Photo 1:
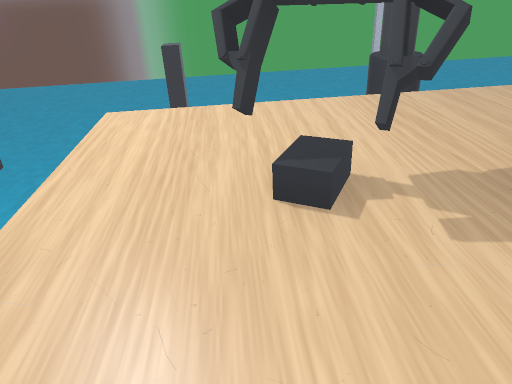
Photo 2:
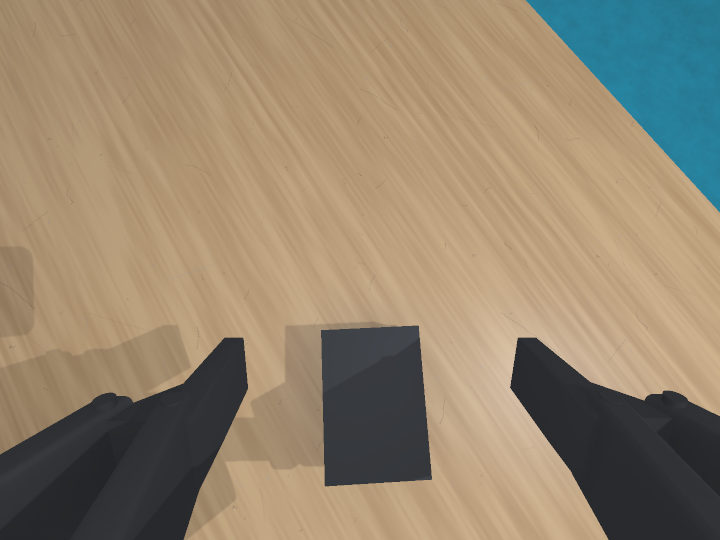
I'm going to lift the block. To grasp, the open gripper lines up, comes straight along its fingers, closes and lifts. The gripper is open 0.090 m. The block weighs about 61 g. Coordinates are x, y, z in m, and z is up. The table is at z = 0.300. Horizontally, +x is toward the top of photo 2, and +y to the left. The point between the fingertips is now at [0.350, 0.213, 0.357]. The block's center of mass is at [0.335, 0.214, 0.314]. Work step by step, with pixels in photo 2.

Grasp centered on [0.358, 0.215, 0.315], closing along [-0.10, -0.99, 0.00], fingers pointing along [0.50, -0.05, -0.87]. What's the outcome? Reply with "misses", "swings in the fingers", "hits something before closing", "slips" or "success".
Open fingertips: [270, 333] and [467, 354]
Their height above the table: 0.015 m
Way in: clear.
The fingers overlap it by 0.020 m from their tips.
Width at the pads: 0.044 m
Once gripped, the pads press on it about 5° from head-on.
Weight: about 61 g
Center of mass: [372, 397]
The pads can hold that.
Answer: success
